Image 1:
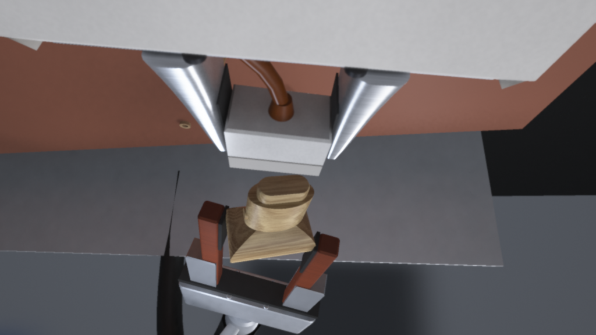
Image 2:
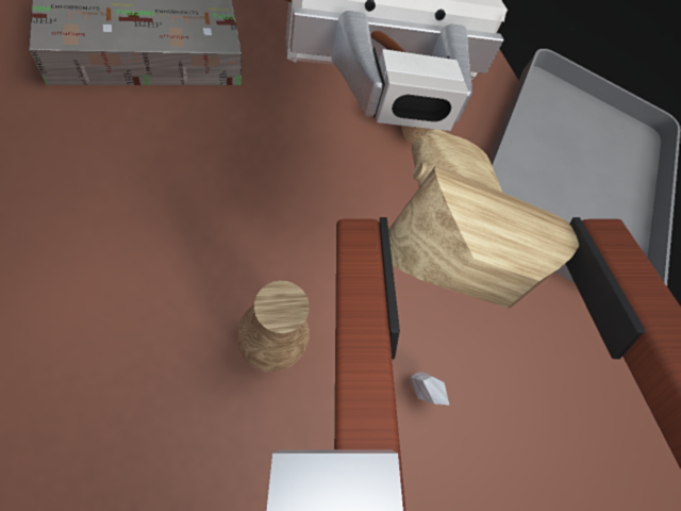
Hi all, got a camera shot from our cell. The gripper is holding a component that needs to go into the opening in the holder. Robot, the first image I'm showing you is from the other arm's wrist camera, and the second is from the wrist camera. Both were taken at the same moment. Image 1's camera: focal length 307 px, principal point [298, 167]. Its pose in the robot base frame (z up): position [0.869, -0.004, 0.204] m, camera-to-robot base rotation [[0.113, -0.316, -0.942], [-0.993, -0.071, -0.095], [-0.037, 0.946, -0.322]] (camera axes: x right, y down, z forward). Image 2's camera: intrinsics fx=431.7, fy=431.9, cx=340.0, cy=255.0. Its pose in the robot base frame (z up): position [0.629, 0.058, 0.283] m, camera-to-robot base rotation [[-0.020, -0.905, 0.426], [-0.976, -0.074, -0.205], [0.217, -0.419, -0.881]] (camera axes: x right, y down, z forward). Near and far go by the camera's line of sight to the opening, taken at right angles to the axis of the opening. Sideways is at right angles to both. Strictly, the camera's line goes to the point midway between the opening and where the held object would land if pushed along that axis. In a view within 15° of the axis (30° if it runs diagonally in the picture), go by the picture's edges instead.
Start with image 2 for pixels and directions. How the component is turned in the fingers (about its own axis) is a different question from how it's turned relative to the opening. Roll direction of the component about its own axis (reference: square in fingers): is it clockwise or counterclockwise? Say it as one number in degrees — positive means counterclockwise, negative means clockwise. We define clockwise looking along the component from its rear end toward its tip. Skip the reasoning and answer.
-25
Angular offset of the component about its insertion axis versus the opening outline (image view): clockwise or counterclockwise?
clockwise
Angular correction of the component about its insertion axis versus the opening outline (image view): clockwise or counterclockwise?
counterclockwise
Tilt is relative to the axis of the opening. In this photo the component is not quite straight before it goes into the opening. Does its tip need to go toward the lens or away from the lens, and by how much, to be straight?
Toward the lens, 10°
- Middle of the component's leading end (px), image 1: [284, 184]
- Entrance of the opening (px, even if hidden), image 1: [276, 150]
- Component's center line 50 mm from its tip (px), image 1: [269, 230]
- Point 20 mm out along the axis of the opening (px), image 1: [274, 173]
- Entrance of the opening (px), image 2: [421, 108]
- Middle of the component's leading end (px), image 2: [448, 148]
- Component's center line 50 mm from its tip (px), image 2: [477, 242]
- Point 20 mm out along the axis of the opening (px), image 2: [430, 141]
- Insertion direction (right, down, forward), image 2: [-0.06, -0.82, 0.56]
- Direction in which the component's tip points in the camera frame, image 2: [0.00, -0.72, 0.69]
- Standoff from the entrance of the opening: 25.8 mm
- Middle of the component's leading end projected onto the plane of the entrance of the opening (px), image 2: [435, 105]
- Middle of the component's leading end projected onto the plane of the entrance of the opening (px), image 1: [289, 156]
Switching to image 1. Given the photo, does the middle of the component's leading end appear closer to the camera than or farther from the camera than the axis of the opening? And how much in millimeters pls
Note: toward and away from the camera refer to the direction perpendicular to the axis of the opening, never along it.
Closer, 2.1 mm
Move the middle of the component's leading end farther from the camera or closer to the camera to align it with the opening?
Farther
